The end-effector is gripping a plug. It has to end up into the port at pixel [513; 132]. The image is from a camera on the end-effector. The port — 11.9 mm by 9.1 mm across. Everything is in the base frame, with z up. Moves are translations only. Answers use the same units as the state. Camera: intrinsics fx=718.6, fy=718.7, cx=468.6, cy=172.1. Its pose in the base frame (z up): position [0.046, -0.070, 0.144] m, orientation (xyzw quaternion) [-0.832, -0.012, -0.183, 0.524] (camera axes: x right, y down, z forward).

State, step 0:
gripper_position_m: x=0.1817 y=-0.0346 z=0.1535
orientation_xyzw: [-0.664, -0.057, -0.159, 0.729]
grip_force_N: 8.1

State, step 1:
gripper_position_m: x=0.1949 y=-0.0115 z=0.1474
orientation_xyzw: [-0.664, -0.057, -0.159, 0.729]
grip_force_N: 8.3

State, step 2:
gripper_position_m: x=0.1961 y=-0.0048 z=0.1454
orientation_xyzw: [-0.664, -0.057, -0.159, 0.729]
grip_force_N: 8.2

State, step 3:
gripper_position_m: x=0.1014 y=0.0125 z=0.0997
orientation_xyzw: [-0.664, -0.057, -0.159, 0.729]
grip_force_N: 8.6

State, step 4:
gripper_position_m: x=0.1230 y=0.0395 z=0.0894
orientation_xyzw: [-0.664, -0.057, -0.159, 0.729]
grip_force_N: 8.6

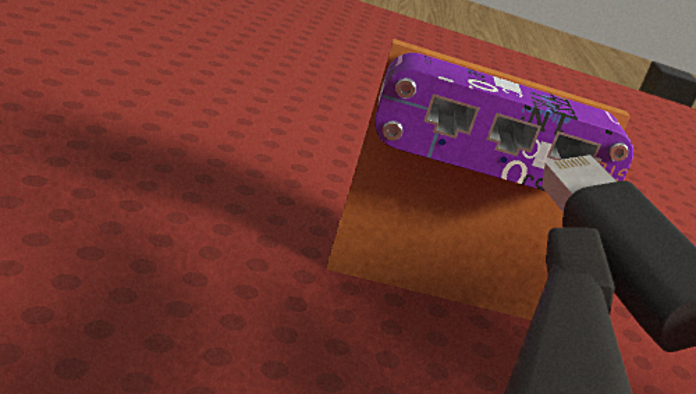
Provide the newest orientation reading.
[-0.664, -0.057, -0.159, 0.729]
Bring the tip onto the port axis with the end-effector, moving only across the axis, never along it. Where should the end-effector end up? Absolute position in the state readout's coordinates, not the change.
x=0.1173 y=0.0402 z=0.0818
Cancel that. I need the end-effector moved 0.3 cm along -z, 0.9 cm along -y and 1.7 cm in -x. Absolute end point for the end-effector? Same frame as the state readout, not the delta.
x=0.1060 y=0.0305 z=0.0864
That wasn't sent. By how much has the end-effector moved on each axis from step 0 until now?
x=-0.0587 y=0.0741 z=-0.0641
